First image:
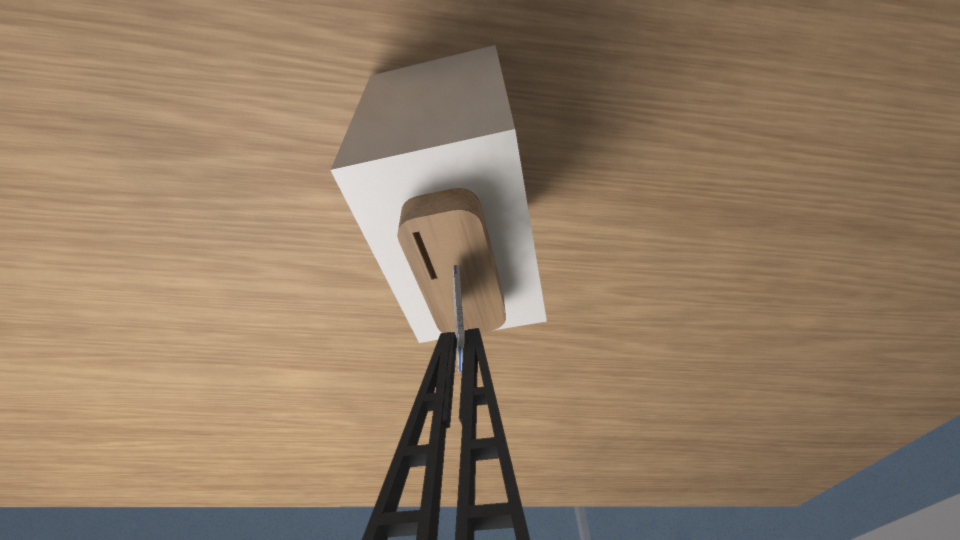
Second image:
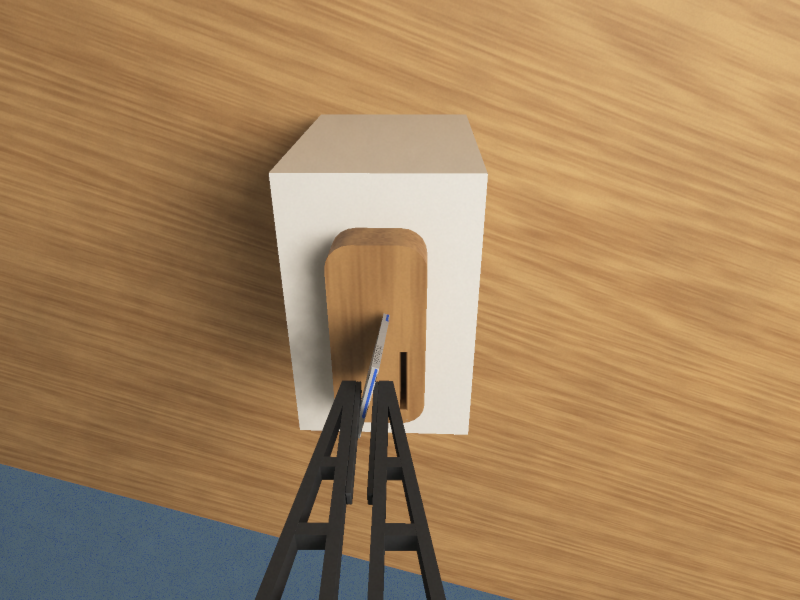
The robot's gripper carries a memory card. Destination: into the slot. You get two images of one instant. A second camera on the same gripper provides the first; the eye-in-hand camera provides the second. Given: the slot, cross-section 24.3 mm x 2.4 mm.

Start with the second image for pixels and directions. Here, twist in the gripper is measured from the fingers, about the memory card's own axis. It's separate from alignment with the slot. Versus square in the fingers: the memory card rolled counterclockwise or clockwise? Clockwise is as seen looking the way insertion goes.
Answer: Clockwise

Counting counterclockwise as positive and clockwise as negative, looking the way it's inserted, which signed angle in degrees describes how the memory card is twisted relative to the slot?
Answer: -14.1°

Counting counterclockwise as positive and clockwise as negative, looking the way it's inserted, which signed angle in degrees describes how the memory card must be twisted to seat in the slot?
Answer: 14.1°

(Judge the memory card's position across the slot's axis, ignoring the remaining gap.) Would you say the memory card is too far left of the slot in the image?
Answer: Yes

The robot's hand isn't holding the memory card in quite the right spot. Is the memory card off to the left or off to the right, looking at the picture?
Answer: It's off to the left.

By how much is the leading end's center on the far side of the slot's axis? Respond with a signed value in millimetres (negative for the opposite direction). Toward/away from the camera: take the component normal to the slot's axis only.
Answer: -15

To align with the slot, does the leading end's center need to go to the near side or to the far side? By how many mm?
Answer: Far side, 15 mm

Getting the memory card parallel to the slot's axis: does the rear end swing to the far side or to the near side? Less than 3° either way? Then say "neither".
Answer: Far side

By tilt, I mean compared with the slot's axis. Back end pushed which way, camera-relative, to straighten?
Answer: Away from the camera.

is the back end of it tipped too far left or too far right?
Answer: left

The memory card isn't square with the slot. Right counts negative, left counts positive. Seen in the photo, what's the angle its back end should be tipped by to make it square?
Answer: -2.4°
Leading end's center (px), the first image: (456, 285)
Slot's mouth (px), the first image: (425, 256)
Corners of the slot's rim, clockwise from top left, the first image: (412, 233), (419, 231), (437, 278), (431, 279)
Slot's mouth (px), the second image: (403, 382)
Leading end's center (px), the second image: (378, 345)
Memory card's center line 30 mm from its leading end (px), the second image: (366, 400)
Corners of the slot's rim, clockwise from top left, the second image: (399, 352), (406, 352), (406, 410), (399, 409)
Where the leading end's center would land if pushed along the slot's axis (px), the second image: (378, 342)
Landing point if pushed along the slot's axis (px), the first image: (456, 282)
